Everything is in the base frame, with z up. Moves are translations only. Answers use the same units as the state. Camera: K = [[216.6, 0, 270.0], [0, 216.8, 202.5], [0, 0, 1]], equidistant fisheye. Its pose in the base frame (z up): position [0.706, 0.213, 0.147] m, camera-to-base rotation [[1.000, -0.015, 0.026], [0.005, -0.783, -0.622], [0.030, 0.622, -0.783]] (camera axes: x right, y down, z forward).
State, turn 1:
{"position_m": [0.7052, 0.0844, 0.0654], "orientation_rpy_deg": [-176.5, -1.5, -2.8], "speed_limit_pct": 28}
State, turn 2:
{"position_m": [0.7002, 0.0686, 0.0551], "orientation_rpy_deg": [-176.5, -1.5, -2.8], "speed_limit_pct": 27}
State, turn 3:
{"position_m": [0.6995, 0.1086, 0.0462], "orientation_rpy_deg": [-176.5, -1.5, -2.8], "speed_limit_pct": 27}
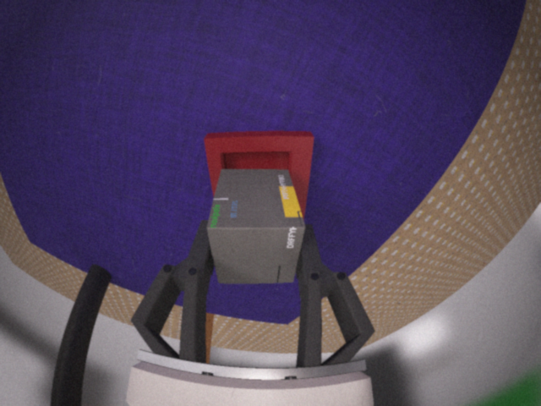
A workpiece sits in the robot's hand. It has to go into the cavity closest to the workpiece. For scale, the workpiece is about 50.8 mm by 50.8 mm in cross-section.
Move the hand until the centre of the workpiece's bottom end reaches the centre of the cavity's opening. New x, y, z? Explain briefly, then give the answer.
Now at [0.6995, 0.1086, 0.0462]
Move by [0.0022, 0.0081, -0.0088]
x: 0.6995 + 0.0022 = 0.7017
y: 0.1086 + 0.0081 = 0.1167
z: 0.0462 - 0.0088 = 0.0374
Answer: [0.7017, 0.1167, 0.0374]

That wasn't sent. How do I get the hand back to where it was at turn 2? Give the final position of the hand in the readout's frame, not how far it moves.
[0.7002, 0.0686, 0.0551]

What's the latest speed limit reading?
27%

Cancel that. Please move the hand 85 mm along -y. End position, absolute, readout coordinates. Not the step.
[0.6995, 0.0236, 0.0462]
